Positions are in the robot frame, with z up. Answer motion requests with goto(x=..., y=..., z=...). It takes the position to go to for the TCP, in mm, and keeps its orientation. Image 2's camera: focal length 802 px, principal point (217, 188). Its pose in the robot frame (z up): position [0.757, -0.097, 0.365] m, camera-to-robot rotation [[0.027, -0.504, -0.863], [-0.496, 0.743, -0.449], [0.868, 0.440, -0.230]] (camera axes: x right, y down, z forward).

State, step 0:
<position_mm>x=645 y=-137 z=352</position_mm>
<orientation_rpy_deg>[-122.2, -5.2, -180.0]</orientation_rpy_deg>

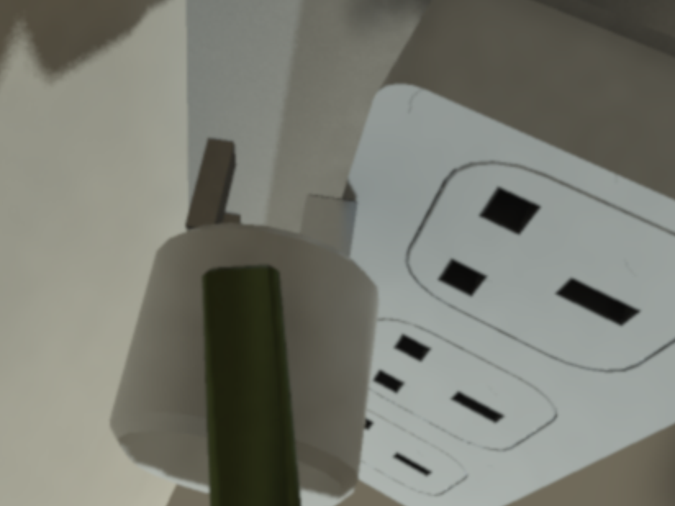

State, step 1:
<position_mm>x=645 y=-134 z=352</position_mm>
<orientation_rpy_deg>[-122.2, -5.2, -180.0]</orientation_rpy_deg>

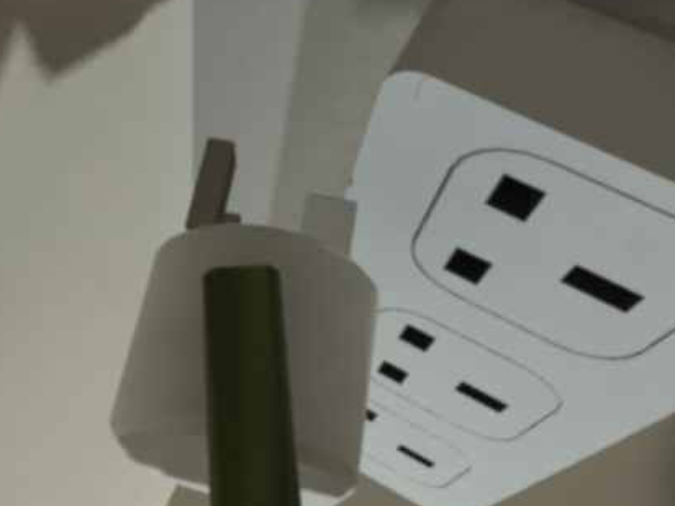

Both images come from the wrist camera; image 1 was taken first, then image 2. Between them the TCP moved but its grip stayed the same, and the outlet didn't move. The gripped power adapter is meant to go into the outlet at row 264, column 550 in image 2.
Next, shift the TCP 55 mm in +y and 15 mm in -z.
goto(x=645, y=-79, z=337)
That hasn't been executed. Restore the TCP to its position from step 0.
goto(x=645, y=-137, z=352)
